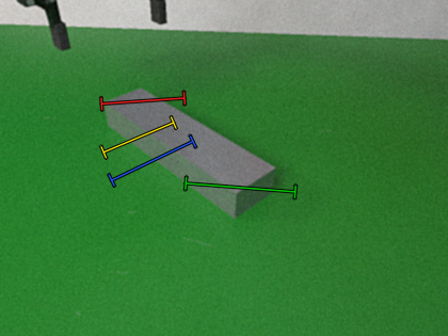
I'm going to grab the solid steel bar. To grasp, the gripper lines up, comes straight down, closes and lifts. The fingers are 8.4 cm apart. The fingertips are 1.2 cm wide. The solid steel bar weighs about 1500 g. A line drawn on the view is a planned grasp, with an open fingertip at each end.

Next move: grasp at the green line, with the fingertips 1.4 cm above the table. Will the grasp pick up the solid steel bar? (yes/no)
no
